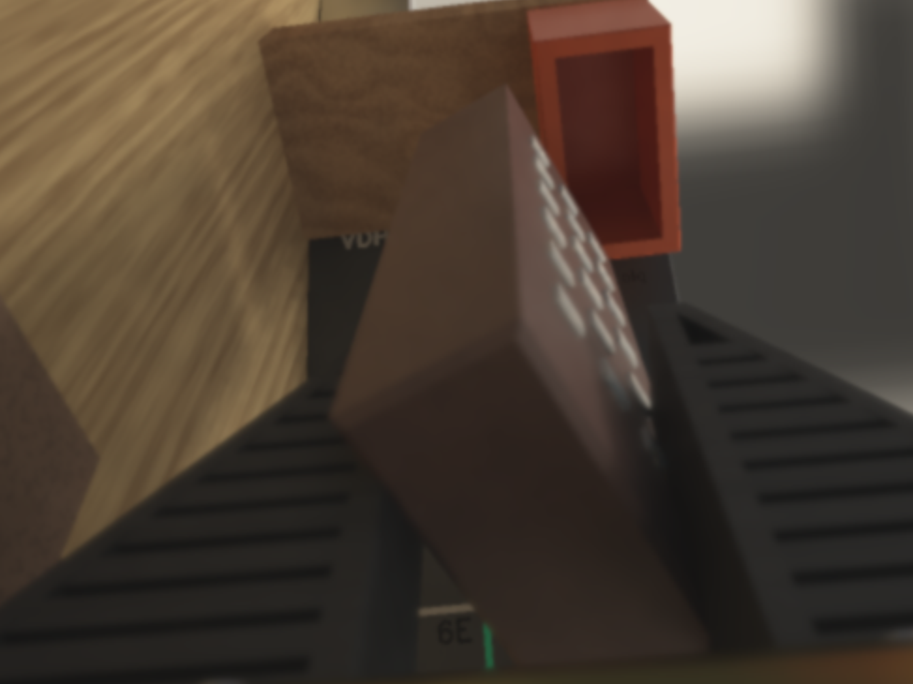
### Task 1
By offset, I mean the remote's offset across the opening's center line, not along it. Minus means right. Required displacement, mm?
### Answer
-19.1 mm
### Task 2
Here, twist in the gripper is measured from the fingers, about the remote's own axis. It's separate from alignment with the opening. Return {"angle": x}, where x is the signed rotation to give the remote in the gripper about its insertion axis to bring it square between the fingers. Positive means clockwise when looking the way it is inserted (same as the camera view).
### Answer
{"angle": 25}
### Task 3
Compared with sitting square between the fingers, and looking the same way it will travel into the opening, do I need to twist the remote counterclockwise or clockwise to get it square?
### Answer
clockwise
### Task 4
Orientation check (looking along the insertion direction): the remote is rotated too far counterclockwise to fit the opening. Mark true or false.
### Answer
True
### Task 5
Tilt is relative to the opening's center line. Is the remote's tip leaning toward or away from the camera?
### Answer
It's leaning away from the camera.
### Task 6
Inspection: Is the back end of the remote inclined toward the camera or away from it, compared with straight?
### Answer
The back end is inclined 4° toward the camera.
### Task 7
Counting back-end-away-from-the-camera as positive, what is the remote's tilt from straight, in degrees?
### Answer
-4 degrees
